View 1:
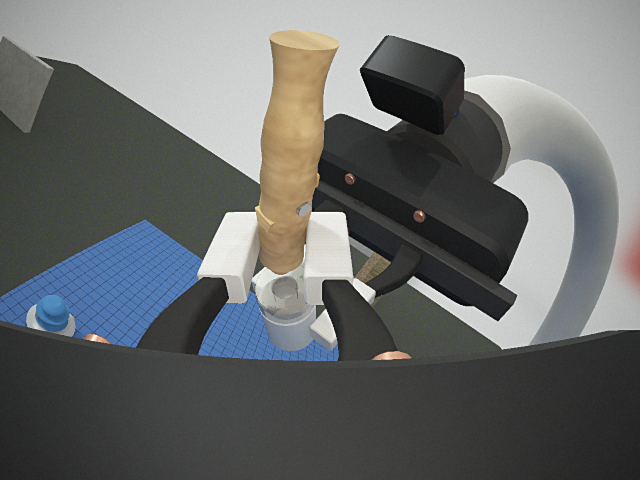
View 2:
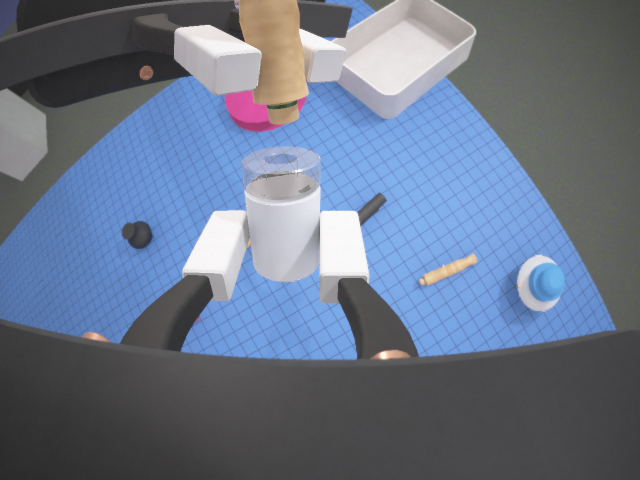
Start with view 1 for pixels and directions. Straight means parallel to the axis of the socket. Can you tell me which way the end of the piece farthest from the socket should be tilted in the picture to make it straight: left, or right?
Left
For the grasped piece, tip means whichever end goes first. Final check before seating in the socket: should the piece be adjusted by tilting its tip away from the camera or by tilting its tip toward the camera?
It should be adjusted by tilting its tip 1.7° toward the camera.
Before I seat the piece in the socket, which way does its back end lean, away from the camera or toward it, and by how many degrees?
Toward the camera, by 1.7 degrees.
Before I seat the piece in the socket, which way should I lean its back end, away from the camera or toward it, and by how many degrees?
Away from the camera, by 1.7 degrees.
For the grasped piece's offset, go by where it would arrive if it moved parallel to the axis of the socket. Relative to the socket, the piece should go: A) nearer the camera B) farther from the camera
A
